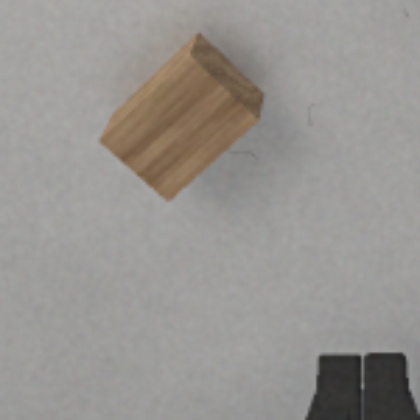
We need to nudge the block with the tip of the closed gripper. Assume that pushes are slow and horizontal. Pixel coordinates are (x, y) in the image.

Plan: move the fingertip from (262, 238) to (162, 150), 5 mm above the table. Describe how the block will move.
It slides, and turns clockwise by about 40° (seen from above).
